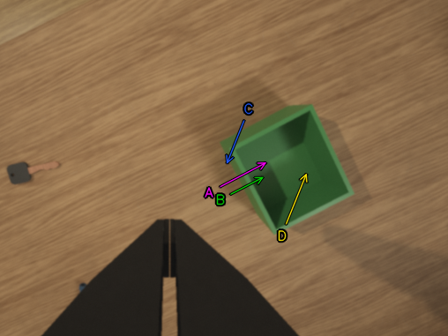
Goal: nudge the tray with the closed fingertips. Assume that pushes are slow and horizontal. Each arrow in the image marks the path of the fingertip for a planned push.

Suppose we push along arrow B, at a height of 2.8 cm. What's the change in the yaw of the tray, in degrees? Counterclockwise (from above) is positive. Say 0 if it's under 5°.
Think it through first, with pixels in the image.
The push goes from [230, 194] to [262, 177].
In the image, it goes mostly right.
The center of mass is at [279, 165]. Projected to the push's height, it's at [283, 166].
The push's line passes through the center of mass.
Pushing right, through the center of mass, slides it with almost no turn.
Answer: 0
